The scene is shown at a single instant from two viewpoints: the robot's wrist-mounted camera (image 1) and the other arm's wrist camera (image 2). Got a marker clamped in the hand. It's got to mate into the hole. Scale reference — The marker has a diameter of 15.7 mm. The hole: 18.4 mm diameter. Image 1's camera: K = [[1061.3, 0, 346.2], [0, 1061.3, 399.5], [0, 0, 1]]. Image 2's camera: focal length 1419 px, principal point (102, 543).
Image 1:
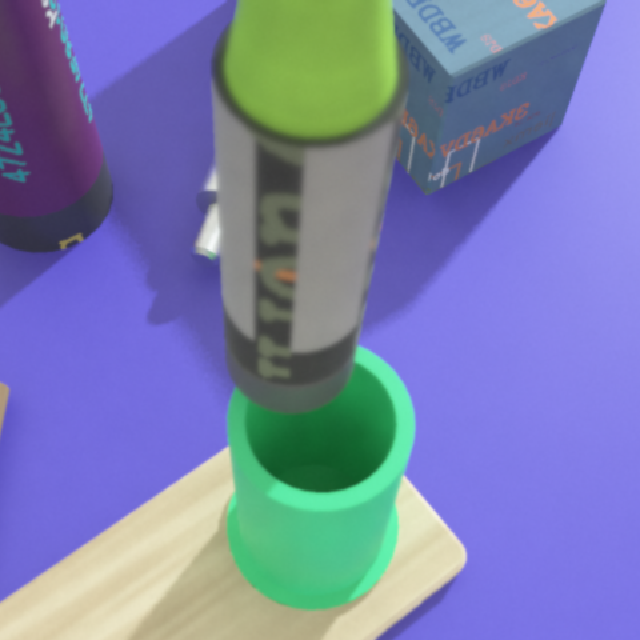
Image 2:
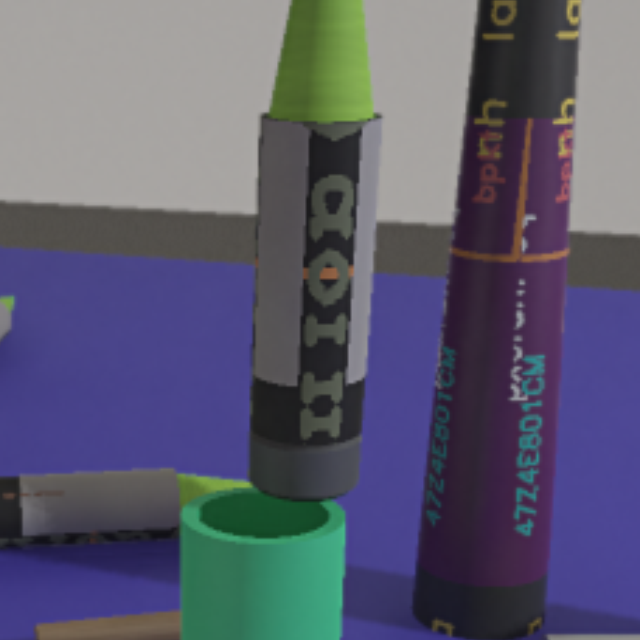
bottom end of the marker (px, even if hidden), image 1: (289, 357)
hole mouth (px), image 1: (321, 421)
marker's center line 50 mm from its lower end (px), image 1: (310, 71)
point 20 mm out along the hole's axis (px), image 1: (327, 345)
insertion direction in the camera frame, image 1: [-0.05, 0.41, 0.91]
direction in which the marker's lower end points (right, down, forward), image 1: [-0.08, 0.42, 0.91]
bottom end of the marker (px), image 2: (302, 484)
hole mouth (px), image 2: (263, 513)
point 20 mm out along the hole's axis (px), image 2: (266, 373)
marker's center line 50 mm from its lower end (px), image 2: (320, 118)
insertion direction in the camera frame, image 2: [0.02, 0.93, 0.37]
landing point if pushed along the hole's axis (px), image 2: (302, 499)
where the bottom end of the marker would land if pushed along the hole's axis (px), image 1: (289, 365)

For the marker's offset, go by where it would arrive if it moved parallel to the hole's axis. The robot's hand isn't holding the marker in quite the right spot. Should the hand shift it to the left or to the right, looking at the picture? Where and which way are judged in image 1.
It should shift it to the right.

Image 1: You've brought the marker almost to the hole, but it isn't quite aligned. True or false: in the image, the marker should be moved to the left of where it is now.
False

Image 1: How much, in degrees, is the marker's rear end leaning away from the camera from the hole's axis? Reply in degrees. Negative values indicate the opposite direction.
0

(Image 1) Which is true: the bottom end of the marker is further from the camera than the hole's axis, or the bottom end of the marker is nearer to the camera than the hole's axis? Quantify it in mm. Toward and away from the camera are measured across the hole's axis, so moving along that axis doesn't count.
further, 7 mm

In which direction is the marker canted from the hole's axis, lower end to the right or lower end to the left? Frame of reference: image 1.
left

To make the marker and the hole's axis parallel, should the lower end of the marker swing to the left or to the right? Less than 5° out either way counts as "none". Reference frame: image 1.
none

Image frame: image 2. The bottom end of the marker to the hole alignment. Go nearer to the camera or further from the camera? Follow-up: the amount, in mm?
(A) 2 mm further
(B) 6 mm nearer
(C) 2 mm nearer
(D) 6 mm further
B

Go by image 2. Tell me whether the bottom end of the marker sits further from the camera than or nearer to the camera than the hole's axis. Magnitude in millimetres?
further, 6 mm
